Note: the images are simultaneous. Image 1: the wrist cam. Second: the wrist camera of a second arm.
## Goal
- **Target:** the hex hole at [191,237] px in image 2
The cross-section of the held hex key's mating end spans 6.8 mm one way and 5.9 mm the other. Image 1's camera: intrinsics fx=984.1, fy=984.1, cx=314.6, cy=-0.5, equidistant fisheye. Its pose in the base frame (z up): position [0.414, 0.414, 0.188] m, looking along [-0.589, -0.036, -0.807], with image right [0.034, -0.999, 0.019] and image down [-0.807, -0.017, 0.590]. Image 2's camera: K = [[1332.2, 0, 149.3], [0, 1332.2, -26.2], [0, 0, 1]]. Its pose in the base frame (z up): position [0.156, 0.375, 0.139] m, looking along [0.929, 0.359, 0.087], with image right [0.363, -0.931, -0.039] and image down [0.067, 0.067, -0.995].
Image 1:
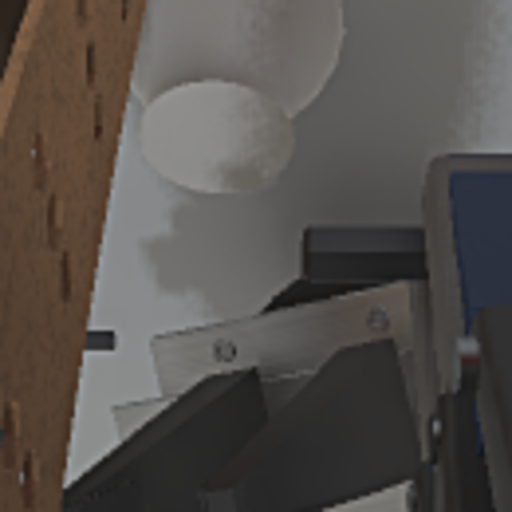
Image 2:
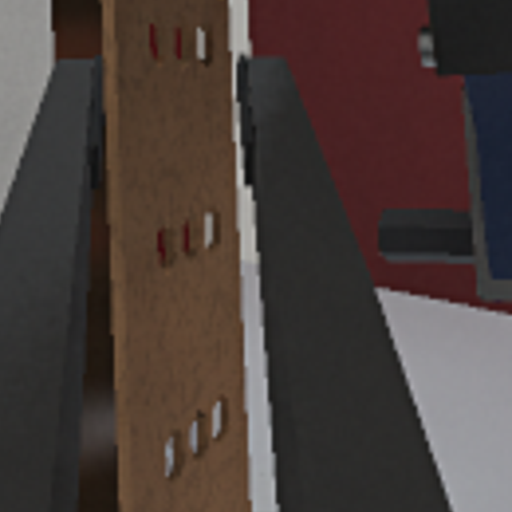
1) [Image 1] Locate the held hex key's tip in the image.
[303, 253]

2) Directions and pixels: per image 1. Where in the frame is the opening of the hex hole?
[54, 220]

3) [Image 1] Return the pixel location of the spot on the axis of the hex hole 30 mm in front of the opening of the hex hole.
[327, 228]

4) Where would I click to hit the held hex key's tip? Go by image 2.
[382, 234]

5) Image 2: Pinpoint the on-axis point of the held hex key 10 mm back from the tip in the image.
[460, 236]

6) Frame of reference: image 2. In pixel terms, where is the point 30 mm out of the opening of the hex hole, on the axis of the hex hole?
[407, 238]

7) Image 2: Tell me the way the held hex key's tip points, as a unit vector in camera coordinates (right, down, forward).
[-0.92, 0.05, 0.39]

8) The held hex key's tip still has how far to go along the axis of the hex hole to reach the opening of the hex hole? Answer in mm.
27.4 mm

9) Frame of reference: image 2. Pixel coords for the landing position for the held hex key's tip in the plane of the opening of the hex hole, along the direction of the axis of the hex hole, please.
[183, 234]

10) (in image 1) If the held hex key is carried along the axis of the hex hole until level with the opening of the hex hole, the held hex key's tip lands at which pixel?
[57, 246]

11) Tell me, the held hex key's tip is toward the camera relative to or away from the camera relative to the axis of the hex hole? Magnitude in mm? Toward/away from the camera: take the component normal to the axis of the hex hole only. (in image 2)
toward, 3.5 mm

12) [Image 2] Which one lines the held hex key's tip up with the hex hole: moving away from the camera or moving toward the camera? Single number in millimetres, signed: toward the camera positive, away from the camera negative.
-3.5

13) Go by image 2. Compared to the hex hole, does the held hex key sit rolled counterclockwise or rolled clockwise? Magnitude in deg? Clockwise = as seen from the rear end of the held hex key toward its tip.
counterclockwise, 6 deg
